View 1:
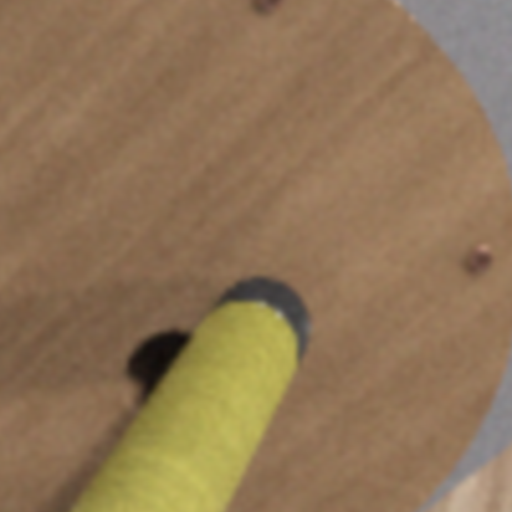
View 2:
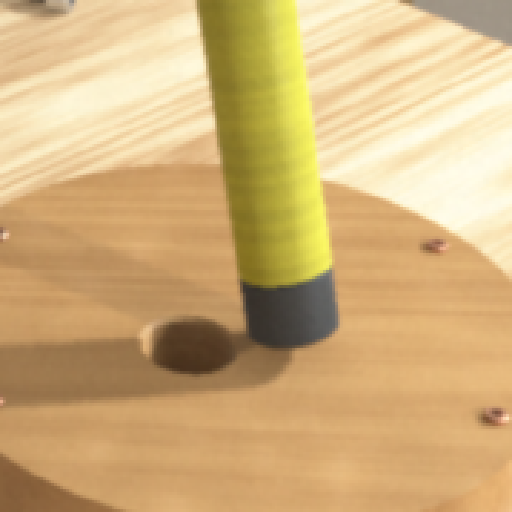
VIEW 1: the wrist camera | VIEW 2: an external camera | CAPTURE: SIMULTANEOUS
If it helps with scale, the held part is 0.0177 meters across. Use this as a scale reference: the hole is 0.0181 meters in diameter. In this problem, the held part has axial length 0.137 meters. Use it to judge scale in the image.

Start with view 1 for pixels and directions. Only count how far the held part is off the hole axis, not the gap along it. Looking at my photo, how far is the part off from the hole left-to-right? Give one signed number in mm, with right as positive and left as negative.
+17.8 mm
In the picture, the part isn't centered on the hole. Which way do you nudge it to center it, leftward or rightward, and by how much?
Leftward, 17.8 mm
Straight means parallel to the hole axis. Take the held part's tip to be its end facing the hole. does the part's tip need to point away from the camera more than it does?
no
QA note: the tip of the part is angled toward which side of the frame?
Right
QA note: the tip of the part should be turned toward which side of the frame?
Left
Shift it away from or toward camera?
Away
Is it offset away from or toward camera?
Toward
